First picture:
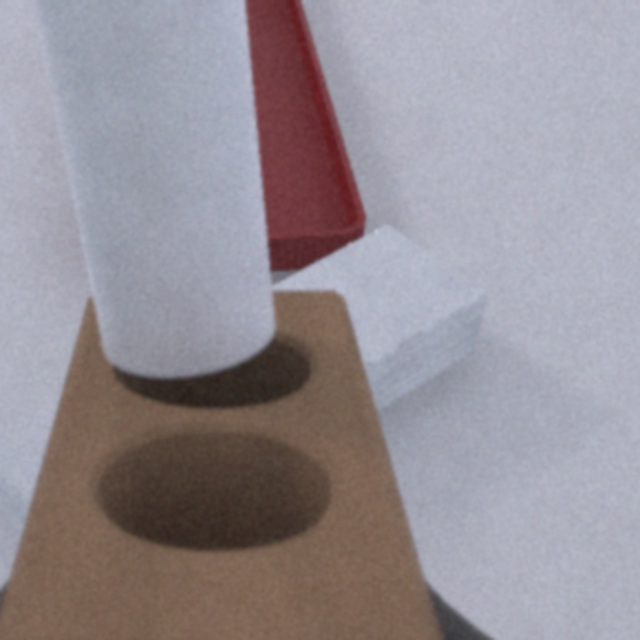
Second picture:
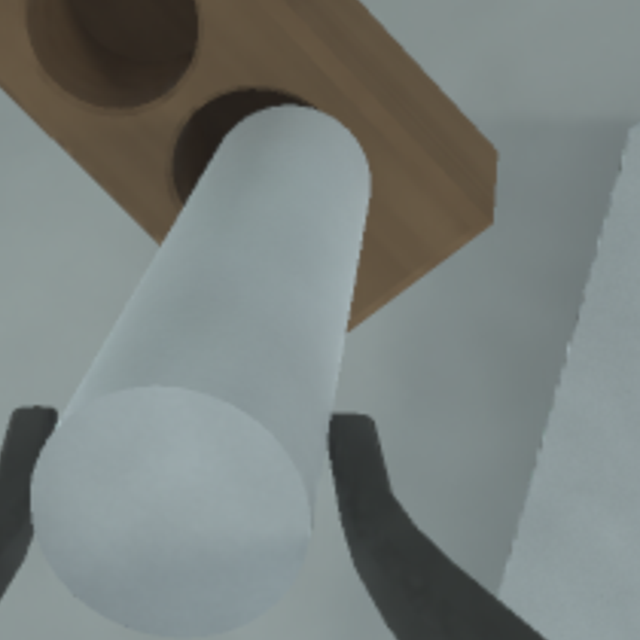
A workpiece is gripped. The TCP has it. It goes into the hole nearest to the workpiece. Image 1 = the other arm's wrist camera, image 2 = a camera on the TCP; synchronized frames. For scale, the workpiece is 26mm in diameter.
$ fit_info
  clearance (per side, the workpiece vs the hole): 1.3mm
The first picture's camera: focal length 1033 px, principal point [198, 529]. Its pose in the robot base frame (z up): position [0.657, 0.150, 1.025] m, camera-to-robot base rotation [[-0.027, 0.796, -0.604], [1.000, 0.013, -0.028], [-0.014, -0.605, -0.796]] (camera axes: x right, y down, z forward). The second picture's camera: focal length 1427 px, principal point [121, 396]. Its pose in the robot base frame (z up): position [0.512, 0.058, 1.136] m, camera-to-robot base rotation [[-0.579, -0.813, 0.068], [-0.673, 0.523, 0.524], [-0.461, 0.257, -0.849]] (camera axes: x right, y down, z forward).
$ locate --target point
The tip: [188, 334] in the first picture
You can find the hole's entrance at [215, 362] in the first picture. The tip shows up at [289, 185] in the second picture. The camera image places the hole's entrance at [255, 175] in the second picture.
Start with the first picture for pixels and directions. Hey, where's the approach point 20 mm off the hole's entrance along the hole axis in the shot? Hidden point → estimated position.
[214, 228]
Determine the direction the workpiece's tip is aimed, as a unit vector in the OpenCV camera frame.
[0.13, 0.79, 0.60]
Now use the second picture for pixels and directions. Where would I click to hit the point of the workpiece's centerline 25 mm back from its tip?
[272, 230]
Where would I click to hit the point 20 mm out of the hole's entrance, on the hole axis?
[234, 224]
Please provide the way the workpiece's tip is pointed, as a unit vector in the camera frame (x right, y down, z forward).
[0.20, -0.40, 0.89]
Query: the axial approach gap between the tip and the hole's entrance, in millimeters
2.6
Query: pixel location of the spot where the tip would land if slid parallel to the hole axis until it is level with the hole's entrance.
[291, 179]
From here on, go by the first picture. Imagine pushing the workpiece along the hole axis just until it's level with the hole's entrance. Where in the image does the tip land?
[189, 350]
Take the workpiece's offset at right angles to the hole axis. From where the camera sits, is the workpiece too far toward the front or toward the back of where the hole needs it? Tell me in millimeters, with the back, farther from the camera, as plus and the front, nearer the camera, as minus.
+4.4 mm
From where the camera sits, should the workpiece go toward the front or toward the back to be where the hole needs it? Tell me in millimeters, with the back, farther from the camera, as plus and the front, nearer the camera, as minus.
-4.4 mm
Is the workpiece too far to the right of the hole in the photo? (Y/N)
N
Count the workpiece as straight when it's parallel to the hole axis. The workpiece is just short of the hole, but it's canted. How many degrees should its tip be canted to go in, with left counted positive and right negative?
+7°
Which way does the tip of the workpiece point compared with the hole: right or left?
Right
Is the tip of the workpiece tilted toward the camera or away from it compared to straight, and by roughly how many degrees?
Away from the camera, 3°
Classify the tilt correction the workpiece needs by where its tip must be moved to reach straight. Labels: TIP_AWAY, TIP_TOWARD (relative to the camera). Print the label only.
TIP_TOWARD
